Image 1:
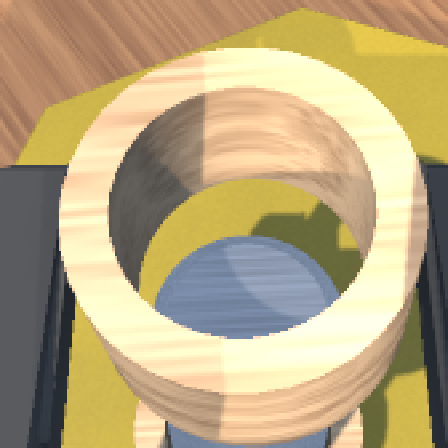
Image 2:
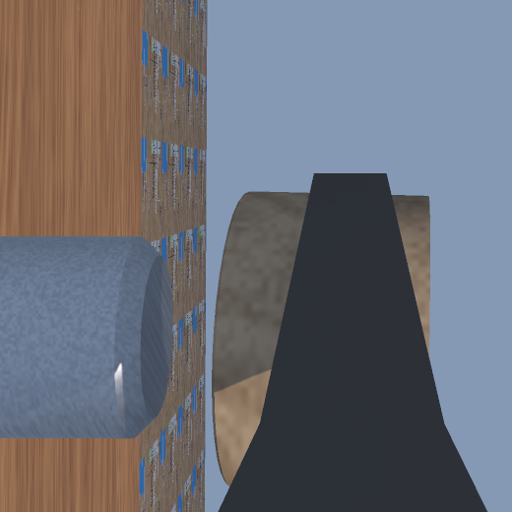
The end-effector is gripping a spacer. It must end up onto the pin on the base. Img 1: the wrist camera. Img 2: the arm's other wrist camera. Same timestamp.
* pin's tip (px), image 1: [248, 318]
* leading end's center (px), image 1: [251, 282]
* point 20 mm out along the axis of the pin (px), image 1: [248, 235]
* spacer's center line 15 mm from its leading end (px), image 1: [244, 223]
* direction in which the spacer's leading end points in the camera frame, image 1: [0.06, 0.54, 0.84]
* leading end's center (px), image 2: [242, 335]
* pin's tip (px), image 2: [158, 335]
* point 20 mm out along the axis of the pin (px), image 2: [348, 335]
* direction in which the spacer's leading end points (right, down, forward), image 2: [-1.00, -0.02, 0.08]
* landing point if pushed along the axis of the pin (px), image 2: [158, 335]
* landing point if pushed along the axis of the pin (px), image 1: [251, 316]
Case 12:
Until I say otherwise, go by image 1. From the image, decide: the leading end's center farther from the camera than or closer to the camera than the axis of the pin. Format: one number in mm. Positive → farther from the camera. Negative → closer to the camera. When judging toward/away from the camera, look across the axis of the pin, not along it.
+0.2
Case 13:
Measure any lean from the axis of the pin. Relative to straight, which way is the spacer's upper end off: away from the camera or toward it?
Its upper end is off toward the camera.
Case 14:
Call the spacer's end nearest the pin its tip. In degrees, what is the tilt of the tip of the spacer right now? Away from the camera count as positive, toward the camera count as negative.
+4°
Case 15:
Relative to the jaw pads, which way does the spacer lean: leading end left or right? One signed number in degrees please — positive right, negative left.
+3
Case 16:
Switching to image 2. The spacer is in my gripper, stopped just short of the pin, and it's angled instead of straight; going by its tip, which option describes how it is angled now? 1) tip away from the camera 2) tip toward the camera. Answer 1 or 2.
1
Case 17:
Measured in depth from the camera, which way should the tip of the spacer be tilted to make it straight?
Toward the camera
